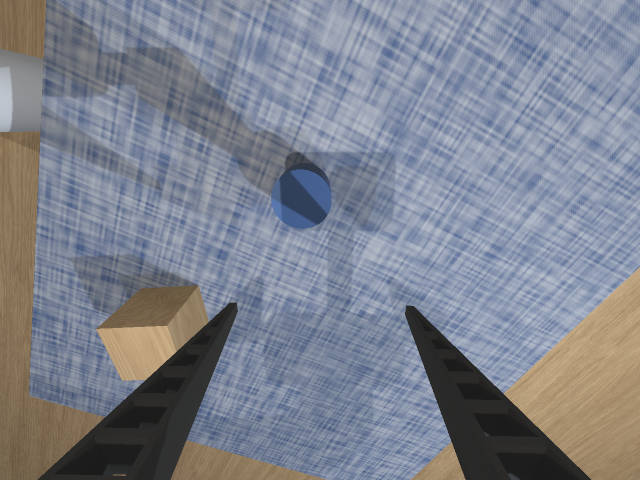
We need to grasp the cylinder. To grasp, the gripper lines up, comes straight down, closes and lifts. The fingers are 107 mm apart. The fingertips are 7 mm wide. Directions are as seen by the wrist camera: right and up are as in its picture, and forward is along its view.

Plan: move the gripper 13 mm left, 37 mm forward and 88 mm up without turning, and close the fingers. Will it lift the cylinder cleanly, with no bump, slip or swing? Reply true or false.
true

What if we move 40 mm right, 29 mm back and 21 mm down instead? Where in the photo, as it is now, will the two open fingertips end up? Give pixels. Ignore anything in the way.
(296, 360) and (499, 364)

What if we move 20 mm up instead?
(237, 275) and (405, 278)

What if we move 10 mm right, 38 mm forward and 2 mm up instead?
(265, 292) and (402, 295)

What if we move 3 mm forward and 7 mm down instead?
(238, 316) and (404, 319)
